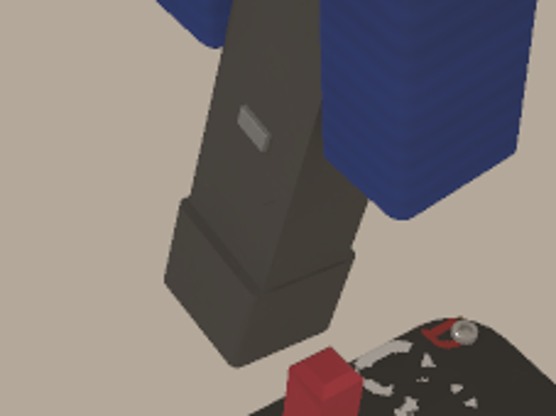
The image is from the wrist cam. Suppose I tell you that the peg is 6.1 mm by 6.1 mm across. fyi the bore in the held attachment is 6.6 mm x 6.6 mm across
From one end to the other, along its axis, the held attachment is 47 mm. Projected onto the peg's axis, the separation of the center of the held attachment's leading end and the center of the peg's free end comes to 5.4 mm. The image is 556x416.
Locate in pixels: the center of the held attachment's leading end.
(246, 305)
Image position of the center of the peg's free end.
(327, 366)
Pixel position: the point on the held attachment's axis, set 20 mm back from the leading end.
(286, 169)
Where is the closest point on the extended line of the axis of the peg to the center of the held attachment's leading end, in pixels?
(332, 331)
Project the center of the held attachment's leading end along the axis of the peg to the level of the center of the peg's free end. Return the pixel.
(244, 340)
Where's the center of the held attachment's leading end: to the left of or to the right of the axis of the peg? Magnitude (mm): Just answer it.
10 mm left
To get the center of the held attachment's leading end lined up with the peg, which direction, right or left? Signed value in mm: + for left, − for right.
-10
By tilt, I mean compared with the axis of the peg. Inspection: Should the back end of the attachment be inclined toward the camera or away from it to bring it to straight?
The back end should be inclined 4° away from the camera.
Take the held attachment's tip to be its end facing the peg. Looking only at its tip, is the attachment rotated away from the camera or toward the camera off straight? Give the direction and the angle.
Away from the camera, 4°
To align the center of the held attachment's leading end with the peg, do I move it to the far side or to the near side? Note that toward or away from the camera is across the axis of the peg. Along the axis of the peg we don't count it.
Near side
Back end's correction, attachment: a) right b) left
b
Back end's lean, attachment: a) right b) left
a
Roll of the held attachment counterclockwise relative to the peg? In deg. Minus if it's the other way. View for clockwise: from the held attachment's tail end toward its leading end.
-1
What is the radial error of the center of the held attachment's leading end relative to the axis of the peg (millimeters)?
10
